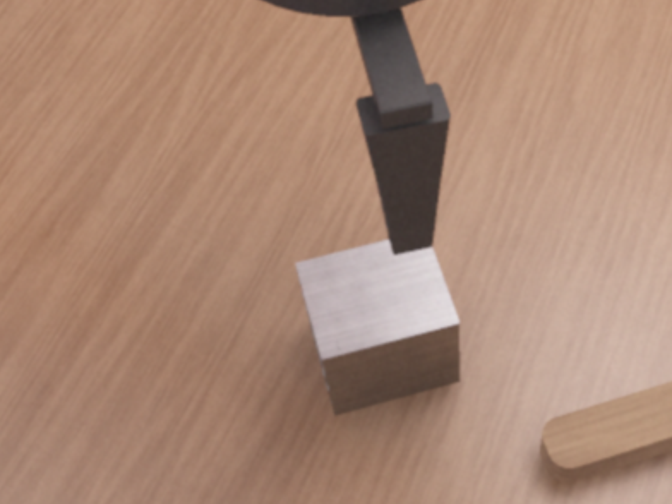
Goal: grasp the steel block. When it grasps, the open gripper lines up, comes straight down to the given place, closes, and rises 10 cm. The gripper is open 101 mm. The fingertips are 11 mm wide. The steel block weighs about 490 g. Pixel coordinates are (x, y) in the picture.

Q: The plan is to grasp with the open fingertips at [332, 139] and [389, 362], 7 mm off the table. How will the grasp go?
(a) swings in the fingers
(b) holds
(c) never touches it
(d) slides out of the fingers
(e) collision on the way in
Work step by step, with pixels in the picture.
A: Way in: a finger hits the steel block at [400, 311].
Answer: e
